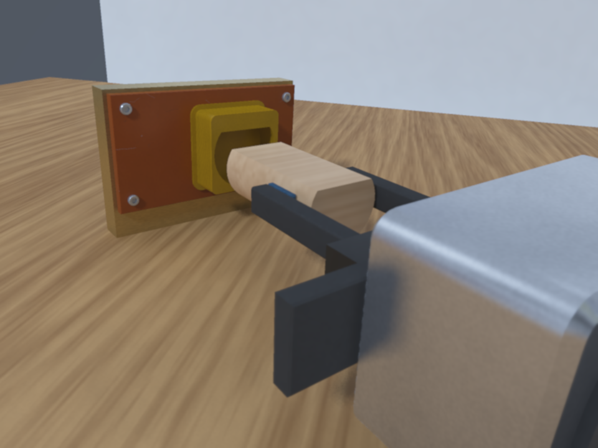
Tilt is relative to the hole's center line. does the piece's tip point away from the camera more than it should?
yes
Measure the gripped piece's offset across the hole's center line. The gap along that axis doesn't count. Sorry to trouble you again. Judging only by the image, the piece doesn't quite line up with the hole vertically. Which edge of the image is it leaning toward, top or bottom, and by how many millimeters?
Bottom, 3.1 mm
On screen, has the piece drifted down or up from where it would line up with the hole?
Down
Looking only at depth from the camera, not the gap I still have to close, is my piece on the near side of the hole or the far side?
It's on the near side.
